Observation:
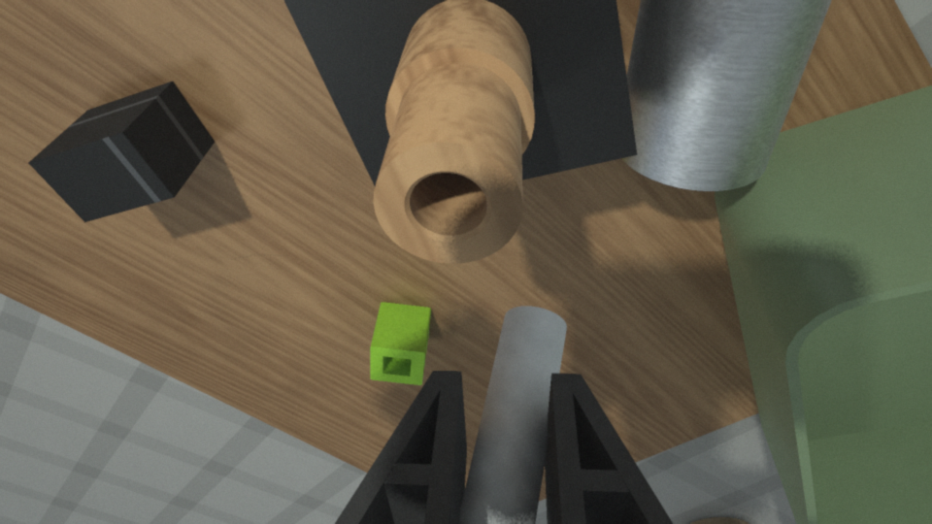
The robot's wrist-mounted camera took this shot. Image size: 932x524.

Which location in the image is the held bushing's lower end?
(535, 322)
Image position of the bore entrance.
(447, 208)
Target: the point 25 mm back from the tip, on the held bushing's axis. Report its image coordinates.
(498, 512)
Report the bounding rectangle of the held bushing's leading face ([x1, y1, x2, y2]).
[504, 306, 566, 338]
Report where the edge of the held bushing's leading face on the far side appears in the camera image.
(534, 337)
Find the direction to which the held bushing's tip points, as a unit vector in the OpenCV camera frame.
[0.23, -0.80, 0.55]
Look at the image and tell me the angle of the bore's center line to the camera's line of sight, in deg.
37 deg
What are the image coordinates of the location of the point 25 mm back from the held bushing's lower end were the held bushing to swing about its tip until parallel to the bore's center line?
(542, 500)
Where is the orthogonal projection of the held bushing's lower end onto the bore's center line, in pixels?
(445, 224)
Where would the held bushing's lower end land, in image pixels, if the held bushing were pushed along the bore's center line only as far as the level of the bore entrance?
(534, 306)
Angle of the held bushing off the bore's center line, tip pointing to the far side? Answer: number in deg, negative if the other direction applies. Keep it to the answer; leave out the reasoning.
-14
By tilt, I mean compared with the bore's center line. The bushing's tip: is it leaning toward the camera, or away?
toward
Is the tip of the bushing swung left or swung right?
It's swung right.
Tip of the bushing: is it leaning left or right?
Right.
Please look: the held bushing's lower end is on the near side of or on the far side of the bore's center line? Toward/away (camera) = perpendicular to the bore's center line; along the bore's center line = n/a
Far side
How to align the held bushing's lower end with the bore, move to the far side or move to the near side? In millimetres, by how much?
Near side, 16.7 mm
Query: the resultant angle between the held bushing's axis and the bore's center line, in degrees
17 deg
